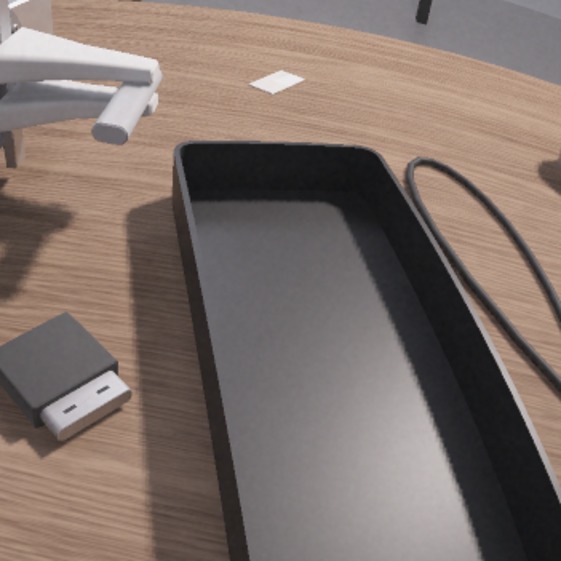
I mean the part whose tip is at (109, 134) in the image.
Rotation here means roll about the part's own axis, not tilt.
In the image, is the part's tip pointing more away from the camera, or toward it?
toward
